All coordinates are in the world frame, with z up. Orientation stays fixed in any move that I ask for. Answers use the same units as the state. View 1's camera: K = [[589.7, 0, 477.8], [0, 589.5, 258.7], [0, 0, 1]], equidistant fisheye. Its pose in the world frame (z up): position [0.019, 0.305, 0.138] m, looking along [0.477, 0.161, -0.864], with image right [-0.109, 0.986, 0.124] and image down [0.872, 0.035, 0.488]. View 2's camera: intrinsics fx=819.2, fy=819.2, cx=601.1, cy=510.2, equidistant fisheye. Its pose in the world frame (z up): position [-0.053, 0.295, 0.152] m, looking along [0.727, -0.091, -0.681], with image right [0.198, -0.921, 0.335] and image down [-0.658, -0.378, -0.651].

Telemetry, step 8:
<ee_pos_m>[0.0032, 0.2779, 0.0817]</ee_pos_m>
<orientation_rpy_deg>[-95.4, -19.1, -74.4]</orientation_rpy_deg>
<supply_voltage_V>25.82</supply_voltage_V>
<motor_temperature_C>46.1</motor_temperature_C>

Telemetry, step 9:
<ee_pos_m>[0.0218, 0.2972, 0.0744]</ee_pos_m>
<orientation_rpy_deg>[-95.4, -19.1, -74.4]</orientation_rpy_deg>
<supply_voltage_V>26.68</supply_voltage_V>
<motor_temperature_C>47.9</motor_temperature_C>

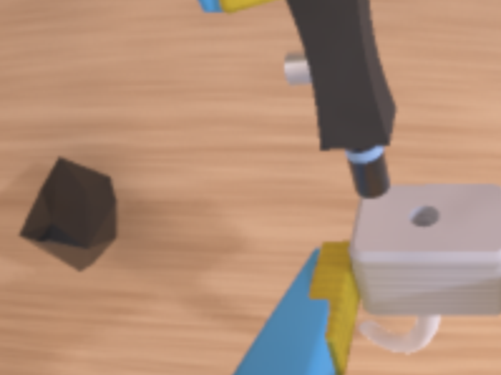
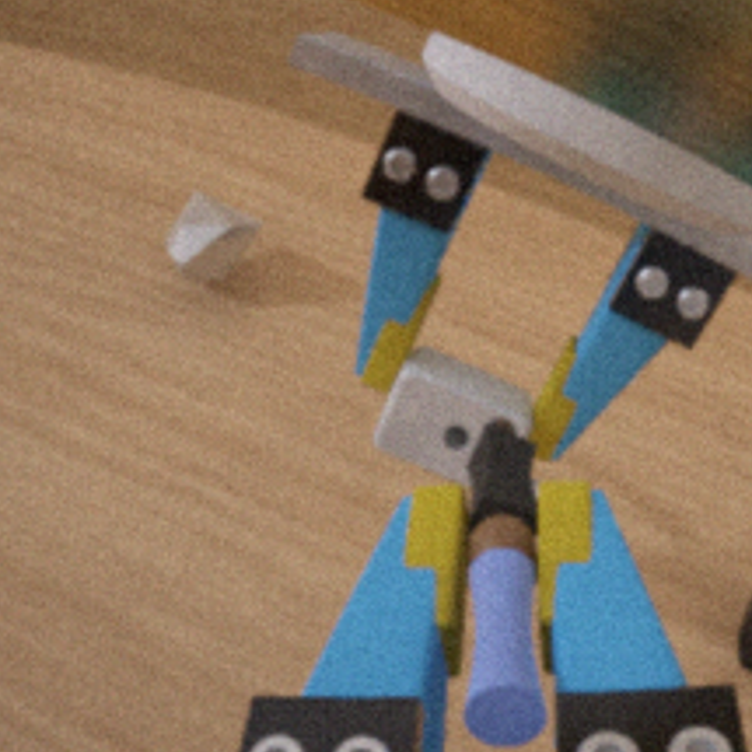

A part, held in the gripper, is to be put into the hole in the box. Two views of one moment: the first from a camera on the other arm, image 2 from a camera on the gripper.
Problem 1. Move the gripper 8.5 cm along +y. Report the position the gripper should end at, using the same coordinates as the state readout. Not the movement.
[0.0218, 0.3822, 0.0744]
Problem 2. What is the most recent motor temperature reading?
47.9 C
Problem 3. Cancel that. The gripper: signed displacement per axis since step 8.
[0.0186, 0.0193, -0.0073]
